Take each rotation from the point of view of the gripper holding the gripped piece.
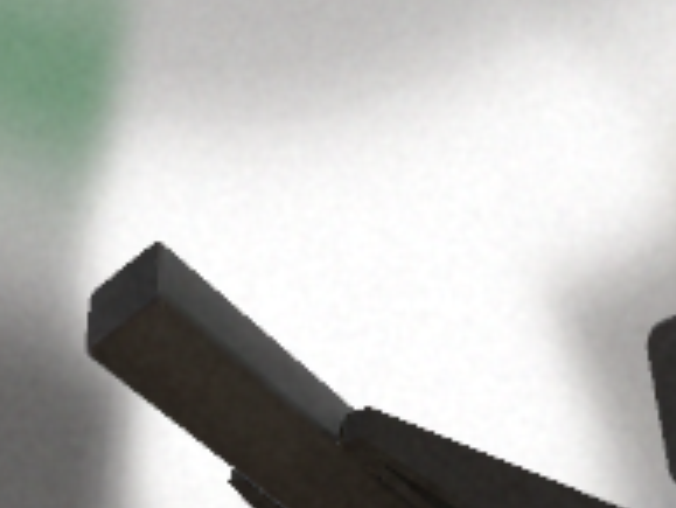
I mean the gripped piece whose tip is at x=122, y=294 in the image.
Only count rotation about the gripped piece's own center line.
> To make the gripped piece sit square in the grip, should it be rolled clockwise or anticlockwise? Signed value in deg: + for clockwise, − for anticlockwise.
-28
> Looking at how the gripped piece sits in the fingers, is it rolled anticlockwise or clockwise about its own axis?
clockwise
